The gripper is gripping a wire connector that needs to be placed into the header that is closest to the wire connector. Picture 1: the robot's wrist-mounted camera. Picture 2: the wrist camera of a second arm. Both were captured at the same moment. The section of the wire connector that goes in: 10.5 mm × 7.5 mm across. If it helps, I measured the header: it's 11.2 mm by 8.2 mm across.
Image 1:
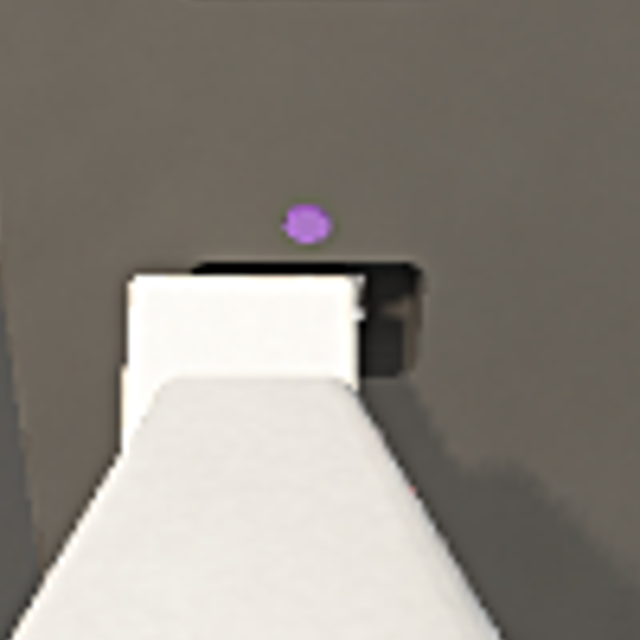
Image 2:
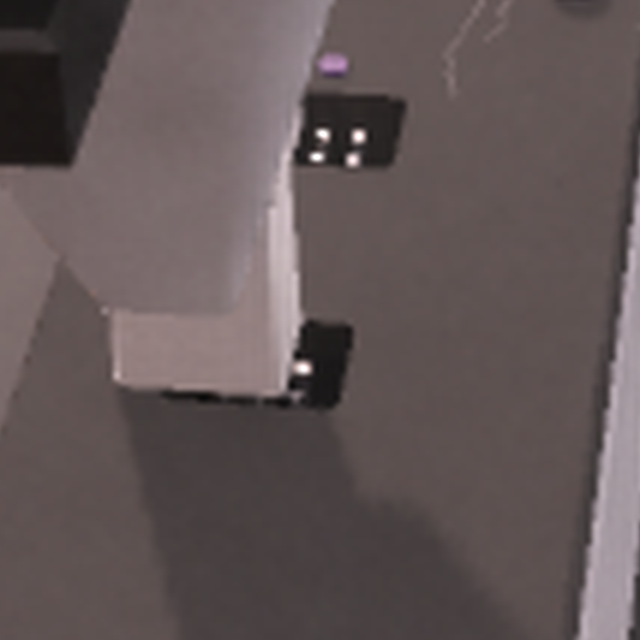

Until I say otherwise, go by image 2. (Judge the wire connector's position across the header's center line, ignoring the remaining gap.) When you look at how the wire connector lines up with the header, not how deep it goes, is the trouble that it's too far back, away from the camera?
Yes
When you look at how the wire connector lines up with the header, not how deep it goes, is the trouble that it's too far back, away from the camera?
Yes
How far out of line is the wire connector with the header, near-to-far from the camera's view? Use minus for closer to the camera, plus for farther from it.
+0.7 mm
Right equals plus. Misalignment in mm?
-2.9 mm
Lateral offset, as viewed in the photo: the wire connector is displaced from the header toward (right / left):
Left
